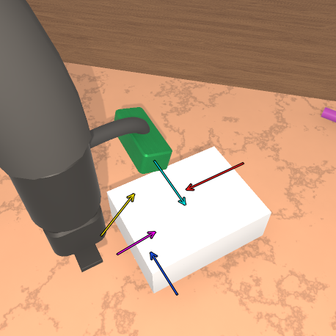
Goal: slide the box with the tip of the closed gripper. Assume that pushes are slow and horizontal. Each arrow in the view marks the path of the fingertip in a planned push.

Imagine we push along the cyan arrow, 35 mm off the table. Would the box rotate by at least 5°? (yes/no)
no
